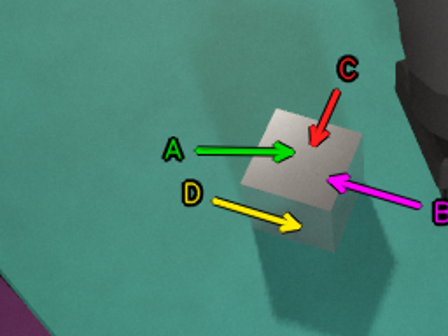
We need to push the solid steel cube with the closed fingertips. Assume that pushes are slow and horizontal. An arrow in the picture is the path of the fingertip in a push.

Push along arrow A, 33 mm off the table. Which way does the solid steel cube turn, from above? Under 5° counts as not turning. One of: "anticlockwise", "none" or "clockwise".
clockwise
